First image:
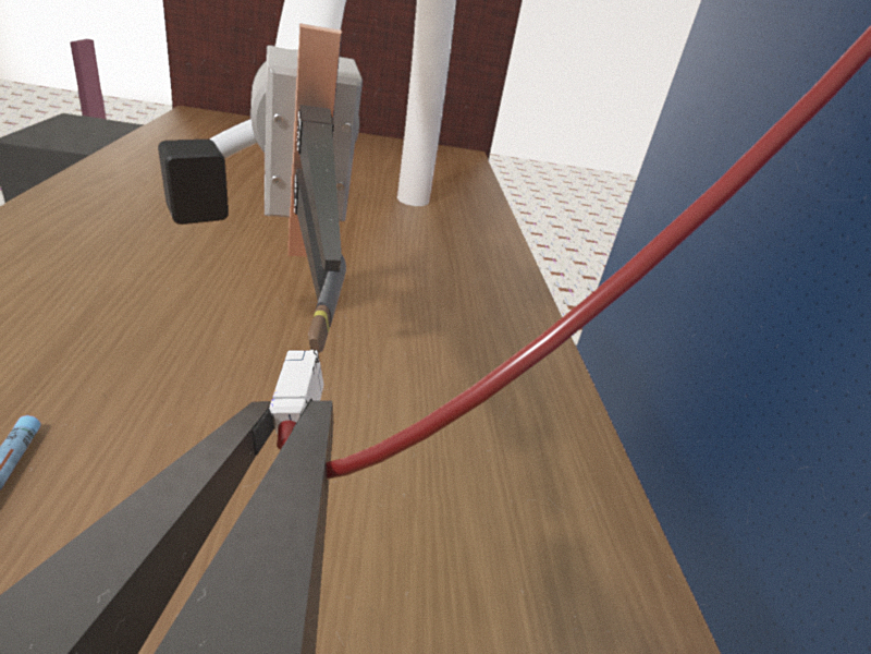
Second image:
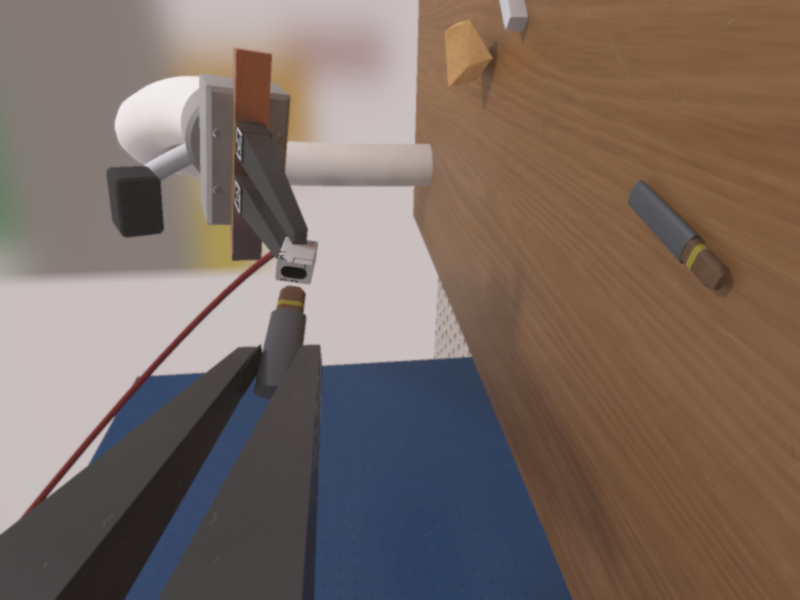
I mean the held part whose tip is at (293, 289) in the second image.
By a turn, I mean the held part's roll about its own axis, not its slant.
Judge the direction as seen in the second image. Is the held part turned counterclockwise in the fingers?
No
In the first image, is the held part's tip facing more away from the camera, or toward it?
Toward
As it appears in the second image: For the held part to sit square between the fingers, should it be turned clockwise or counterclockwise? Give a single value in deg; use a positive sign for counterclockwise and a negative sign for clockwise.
+14
